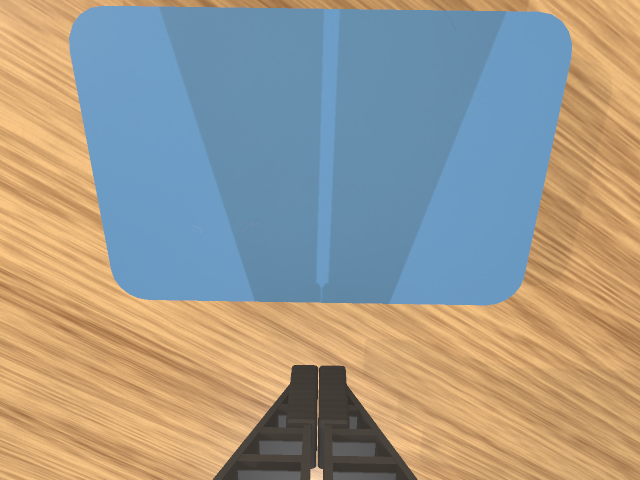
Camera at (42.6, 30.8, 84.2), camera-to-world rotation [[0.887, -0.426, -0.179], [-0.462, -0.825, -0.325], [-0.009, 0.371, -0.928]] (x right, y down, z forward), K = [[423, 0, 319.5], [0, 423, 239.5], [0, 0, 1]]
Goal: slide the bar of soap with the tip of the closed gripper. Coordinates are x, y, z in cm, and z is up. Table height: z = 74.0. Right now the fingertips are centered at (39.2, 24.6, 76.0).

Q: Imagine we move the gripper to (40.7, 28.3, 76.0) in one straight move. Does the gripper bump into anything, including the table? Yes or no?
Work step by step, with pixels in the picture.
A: Path of the gripper's tip: (318, 386) to (299, 233)
Height above the table: 2.0 cm to 2.0 cm
After 2.1 cm, a finger hits the bar of soap at (282, 299).
Answer: Yes
